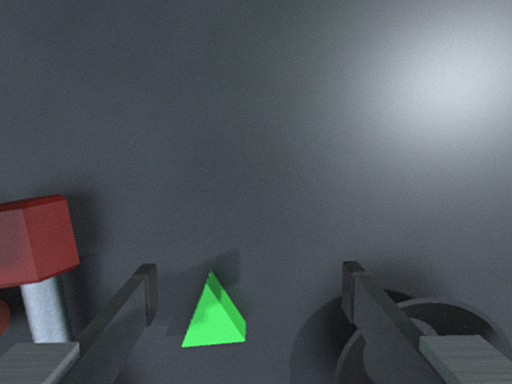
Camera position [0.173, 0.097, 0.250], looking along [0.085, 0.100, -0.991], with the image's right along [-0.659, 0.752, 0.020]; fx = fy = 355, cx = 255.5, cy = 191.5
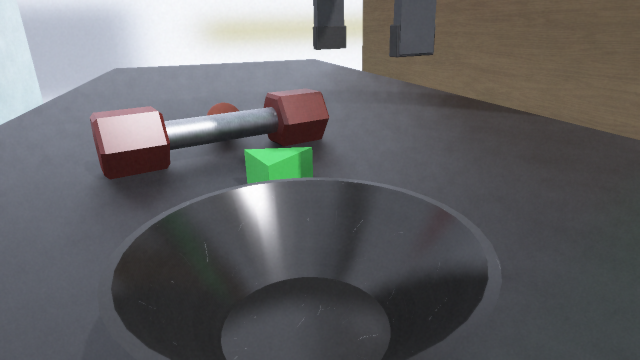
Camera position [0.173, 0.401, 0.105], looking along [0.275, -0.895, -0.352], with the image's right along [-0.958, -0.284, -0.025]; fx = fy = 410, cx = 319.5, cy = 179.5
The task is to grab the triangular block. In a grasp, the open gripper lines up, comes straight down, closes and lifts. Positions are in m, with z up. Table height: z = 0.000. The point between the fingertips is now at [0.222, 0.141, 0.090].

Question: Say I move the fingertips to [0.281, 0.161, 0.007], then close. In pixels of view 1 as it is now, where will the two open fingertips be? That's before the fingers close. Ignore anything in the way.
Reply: [156, 318] and [276, 316]

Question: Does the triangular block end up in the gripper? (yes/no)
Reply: yes

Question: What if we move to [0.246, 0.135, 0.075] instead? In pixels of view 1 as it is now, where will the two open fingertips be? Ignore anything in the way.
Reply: [127, 301] and [295, 298]

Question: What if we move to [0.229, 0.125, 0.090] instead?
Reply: [120, 276] and [306, 273]
